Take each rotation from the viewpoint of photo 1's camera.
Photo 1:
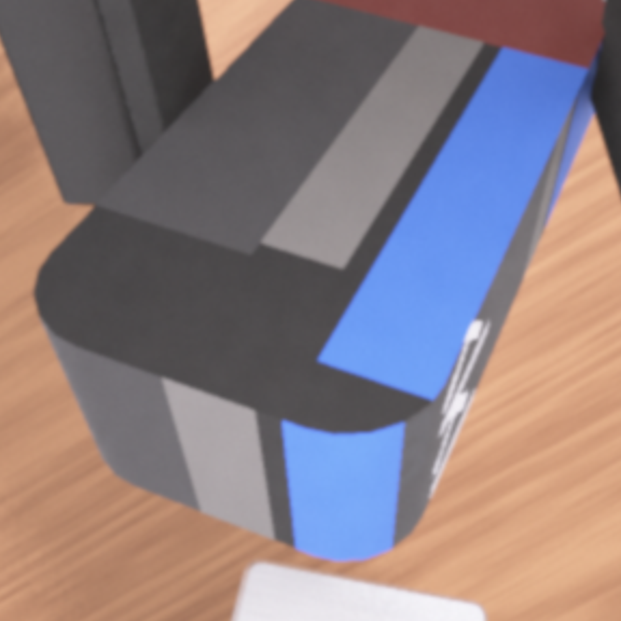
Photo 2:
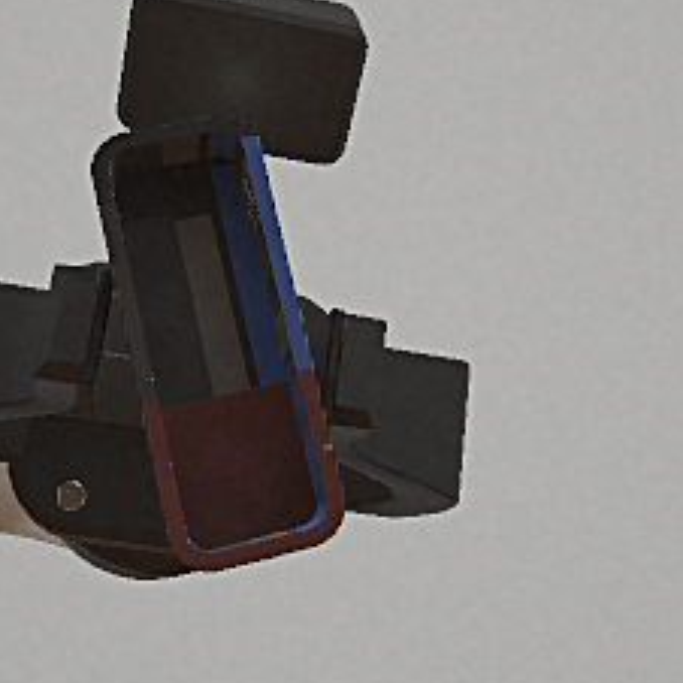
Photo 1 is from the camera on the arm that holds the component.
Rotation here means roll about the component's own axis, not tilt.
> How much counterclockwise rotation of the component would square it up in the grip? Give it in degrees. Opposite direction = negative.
22
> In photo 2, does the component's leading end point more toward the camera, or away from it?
toward
